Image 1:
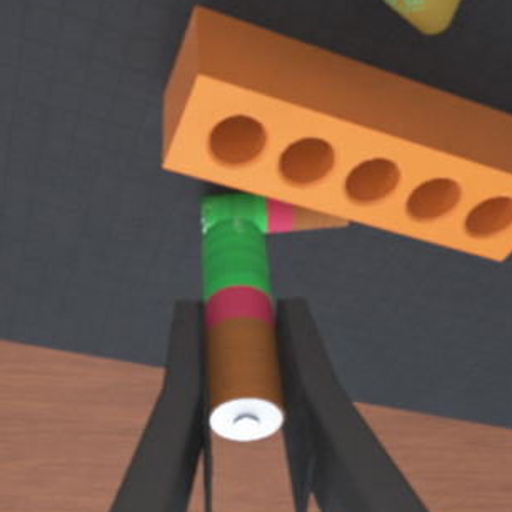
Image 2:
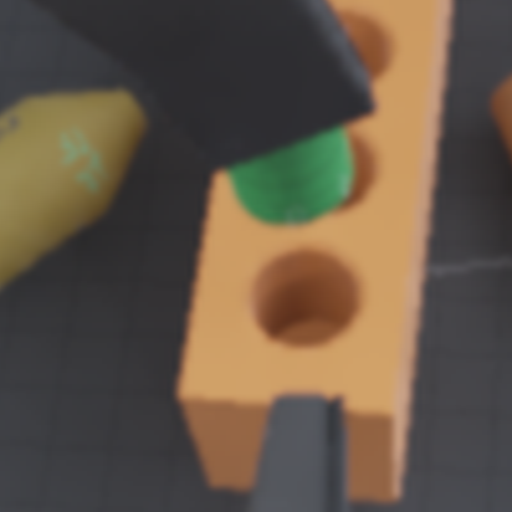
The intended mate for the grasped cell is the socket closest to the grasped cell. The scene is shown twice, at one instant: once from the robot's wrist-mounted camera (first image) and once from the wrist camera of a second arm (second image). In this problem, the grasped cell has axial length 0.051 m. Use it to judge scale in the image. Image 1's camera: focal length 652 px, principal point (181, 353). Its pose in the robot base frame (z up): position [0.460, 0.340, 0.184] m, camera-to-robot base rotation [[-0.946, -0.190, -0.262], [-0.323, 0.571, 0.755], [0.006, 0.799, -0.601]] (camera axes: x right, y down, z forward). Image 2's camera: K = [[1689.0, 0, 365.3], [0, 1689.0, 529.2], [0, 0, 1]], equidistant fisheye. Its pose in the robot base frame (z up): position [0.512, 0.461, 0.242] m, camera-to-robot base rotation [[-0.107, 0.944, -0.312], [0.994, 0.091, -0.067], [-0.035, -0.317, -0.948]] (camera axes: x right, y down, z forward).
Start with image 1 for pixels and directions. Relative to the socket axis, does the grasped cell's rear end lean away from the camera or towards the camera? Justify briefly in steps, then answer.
If it were straight, the grasped cell would be seen about 43° from end-on
It's seen about 40° from end-on
Its rear end leans 43 - 40 = 3° towards the camera, so its leading end points away from the camera
Answer: Towards
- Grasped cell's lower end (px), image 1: (233, 241)
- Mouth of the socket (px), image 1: (237, 142)
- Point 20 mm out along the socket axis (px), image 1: (242, 191)
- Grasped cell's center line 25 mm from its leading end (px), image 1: (238, 320)
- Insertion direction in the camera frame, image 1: [-0.01, -0.80, 0.60]
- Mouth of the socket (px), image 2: (303, 294)
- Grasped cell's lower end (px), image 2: (291, 176)
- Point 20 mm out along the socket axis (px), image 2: (292, 224)
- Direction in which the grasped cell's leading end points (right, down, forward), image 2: [0.09, 0.29, 0.95]
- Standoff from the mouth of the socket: 37.2 mm
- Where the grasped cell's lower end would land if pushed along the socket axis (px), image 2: (311, 314)
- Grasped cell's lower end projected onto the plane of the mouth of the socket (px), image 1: (225, 144)
